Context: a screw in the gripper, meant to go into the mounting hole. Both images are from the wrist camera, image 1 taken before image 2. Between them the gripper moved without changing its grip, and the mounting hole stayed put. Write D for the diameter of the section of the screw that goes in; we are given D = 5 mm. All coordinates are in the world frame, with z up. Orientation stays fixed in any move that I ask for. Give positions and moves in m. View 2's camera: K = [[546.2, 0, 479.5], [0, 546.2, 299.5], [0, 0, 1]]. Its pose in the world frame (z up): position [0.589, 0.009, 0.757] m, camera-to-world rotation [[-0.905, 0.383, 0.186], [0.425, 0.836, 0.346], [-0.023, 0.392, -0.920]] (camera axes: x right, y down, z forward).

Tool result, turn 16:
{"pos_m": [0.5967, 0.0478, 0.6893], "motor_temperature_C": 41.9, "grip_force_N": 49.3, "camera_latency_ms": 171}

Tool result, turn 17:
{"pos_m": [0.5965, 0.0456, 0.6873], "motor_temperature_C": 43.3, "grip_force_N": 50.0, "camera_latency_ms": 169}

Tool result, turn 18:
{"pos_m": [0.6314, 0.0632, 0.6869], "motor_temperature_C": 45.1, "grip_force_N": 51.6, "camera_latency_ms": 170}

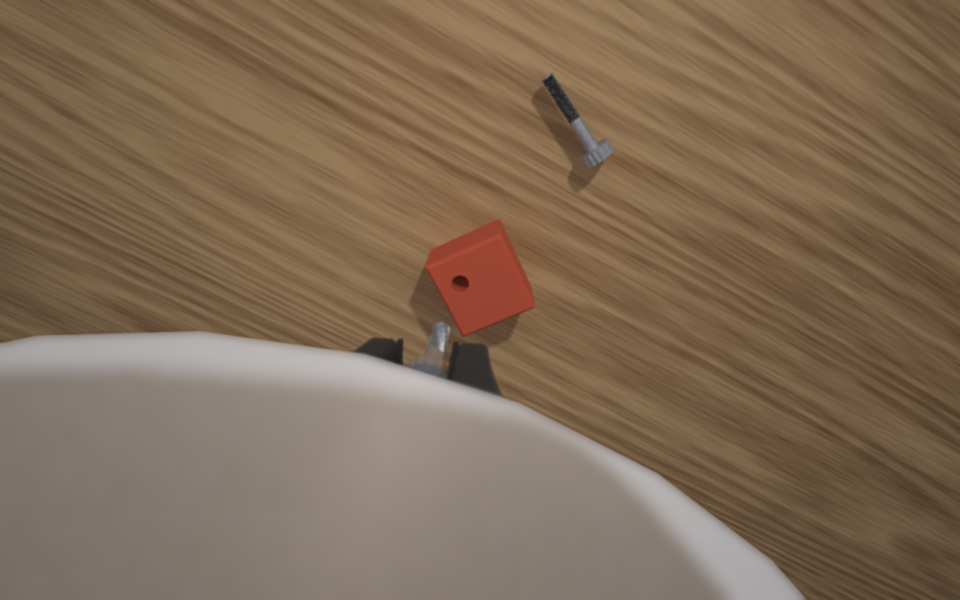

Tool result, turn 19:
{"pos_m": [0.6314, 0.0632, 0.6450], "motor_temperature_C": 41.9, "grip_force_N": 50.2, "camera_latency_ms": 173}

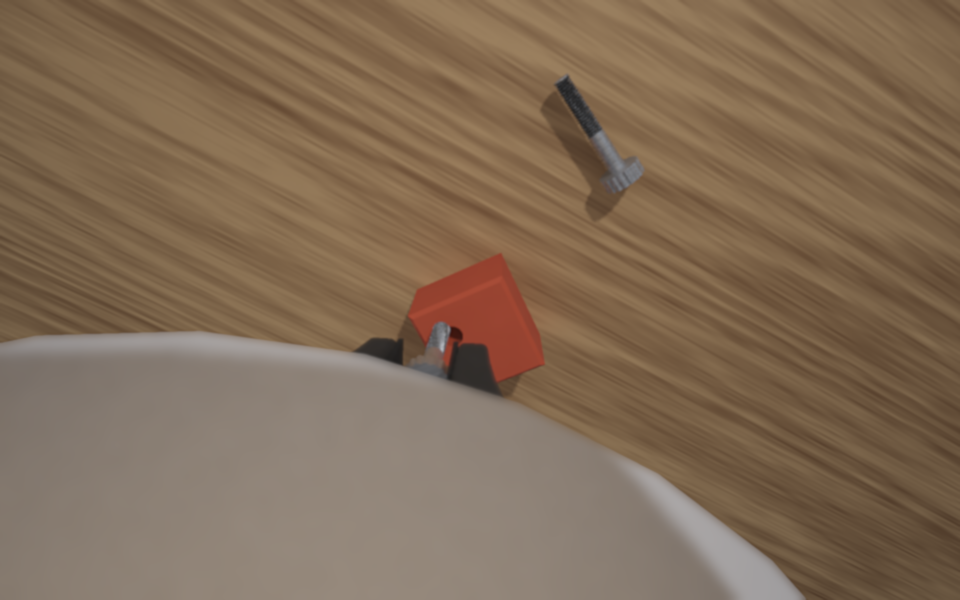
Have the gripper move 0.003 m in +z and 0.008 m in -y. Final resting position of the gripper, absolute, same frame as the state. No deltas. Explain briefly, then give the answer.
Now at [0.6314, 0.0632, 0.6450]
Move by [0.0000, -0.0080, 0.0030]
x: 0.6314 + 0.0000 = 0.6314
y: 0.0632 - 0.0080 = 0.0552
z: 0.6450 + 0.0030 = 0.6480
Answer: [0.6314, 0.0552, 0.6480]
